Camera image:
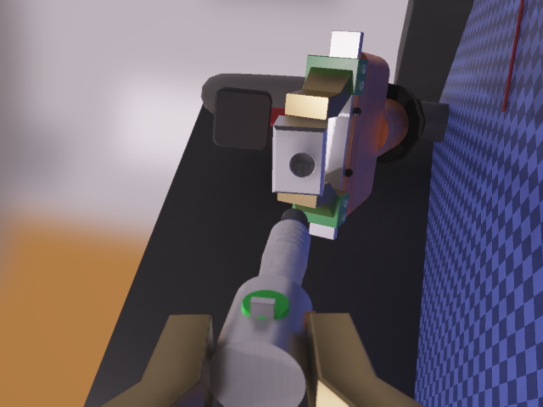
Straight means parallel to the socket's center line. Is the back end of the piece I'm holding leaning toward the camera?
Yes.

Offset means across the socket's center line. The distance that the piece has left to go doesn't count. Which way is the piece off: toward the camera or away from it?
Away from the camera, 11.7 mm.

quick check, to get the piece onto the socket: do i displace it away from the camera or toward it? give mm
toward the camera, 11.7 mm
